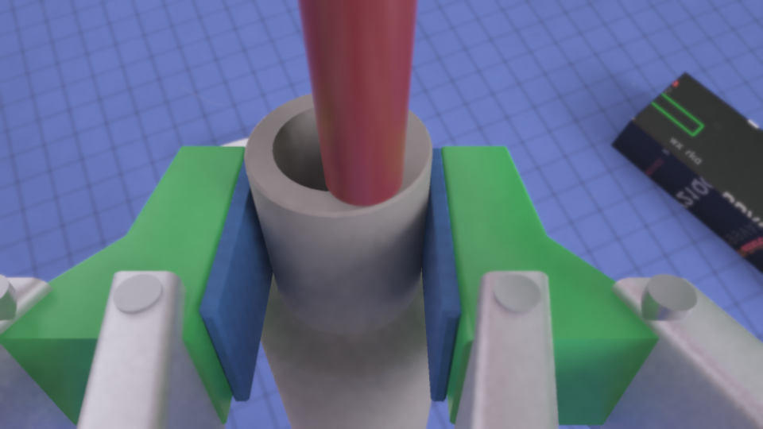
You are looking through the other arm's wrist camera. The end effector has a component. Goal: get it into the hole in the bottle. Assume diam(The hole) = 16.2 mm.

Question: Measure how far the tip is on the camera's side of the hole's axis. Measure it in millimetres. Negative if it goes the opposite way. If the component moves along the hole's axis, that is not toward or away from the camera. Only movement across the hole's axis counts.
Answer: 6.2

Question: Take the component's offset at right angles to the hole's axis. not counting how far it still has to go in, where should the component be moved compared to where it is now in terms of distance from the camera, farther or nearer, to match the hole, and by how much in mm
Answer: farther, 6.2 mm
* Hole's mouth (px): (338, 144)
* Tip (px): (364, 177)
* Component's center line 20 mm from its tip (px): (358, 15)
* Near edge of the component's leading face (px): (366, 206)
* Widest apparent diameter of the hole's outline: 132 px
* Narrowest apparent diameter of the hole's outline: 88 px
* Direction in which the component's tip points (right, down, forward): [0.00, 0.66, 0.75]

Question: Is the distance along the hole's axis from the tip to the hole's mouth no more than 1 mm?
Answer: Yes
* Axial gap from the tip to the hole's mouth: 0.2 mm
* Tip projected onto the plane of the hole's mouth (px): (364, 178)
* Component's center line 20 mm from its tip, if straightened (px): (358, 15)
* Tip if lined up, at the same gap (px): (338, 143)
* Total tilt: 0.0 degrees
